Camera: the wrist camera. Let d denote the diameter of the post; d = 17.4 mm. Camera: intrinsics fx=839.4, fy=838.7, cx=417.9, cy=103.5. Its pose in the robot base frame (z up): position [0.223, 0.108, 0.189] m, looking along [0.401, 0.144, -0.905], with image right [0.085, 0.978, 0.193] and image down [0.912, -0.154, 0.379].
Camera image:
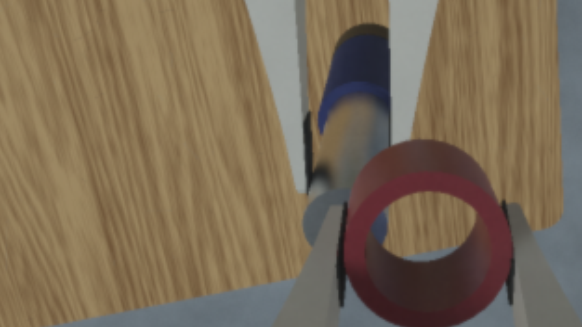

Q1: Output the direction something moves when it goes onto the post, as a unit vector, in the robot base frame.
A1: [0.00, 0.19, -0.98]

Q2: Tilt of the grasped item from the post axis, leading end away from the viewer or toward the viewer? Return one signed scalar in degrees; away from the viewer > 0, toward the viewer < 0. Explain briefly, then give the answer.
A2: Leading end at (421, 209)
20 mm back along its center line: (428, 251)
If it were straight, that would be at (422, 275)
The difference has a component of 23.0 px toward the viewer
At about 5.43 px/mm, that's 23.0 / 5.43 = 4.2 mm
Its back end leans asin(4.2 / 20) = 12° that way, so its leading end points away from the viewer
Answer: 12

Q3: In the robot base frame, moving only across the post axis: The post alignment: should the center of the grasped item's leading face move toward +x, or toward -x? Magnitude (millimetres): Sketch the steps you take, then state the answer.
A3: Move to the right ≈ -14.3 mm, along [0.17, 0.97, 0.19]
Move away from the viewer ≈ 15.8 mm, along [0.99, -0.16, -0.03]
x: -14.3 × 0.17 + 15.8 × 0.99 = 13.2 mm
Answer: 13.2 mm +x

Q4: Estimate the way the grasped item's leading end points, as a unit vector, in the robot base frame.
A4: [0.20, 0.13, -0.97]

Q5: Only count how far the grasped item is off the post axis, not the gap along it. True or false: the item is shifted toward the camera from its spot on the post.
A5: True

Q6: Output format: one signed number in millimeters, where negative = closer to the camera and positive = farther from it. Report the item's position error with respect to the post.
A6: -15.8

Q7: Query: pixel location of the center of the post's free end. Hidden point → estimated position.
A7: (345, 226)

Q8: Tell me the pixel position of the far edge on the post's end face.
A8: (343, 261)

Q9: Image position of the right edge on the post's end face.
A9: (387, 229)

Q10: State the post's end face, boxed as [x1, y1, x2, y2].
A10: [302, 188, 387, 261]

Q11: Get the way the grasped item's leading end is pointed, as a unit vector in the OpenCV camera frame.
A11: [-0.05, -0.20, 0.98]

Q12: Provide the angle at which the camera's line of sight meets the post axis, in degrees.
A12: 32

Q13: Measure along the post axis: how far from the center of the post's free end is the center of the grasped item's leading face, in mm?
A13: 17.9 mm

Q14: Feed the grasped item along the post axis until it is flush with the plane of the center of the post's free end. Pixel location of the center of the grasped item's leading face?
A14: (421, 162)
